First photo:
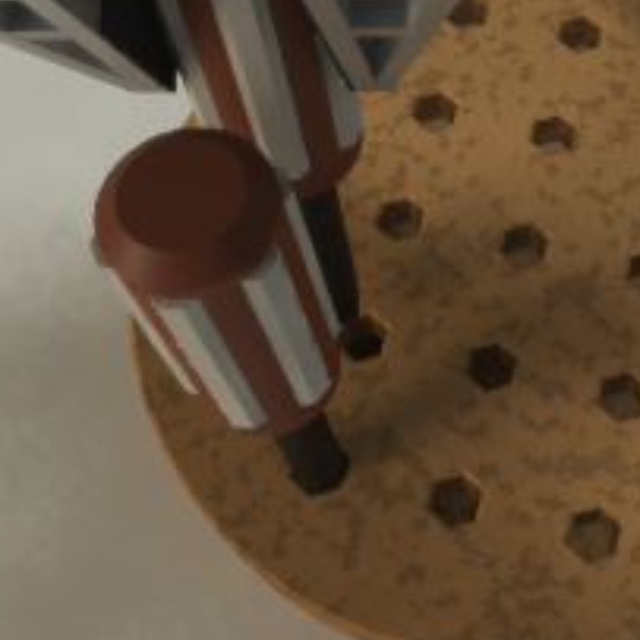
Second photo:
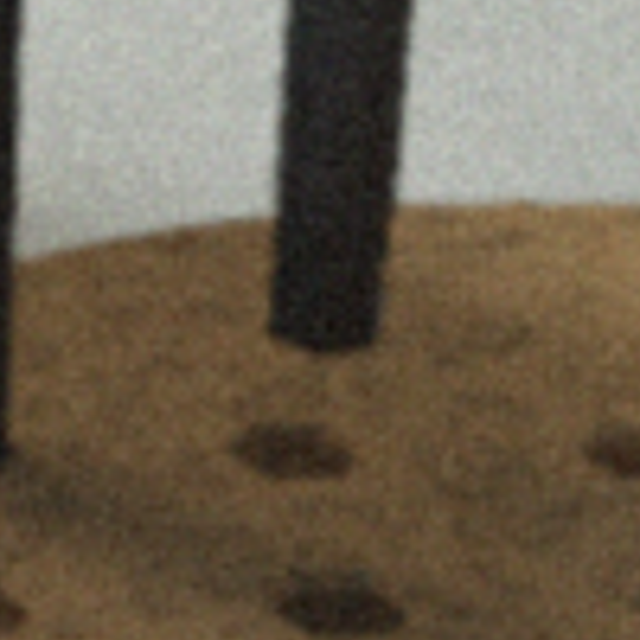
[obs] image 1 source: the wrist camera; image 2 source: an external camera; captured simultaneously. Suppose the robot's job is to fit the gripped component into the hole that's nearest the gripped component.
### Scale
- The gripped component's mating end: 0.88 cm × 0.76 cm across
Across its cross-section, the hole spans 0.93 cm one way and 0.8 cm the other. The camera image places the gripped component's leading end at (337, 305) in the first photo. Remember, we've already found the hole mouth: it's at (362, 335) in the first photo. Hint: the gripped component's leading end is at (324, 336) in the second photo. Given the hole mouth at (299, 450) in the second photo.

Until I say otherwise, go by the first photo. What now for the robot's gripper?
Roll the gripped component 14 deg clockwise, as seen from its top. Shift the gripped component 2.6 mm to the right and 4.0 mm toward the viewer. Then push it straight in.
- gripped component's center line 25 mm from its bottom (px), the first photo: (320, 243)
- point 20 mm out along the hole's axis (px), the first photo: (348, 290)
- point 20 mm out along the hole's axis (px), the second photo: (316, 183)
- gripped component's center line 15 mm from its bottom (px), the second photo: (339, 137)
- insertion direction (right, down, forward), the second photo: [-0.01, 0.90, 0.44]
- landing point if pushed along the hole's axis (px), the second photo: (318, 425)
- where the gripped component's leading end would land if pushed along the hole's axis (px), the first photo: (342, 321)

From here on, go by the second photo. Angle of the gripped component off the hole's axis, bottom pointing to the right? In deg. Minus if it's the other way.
0

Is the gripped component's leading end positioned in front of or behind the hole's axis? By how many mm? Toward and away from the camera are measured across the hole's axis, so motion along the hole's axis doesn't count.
4.5 mm behind

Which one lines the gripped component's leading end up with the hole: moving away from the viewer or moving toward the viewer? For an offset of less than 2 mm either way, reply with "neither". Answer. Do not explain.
toward
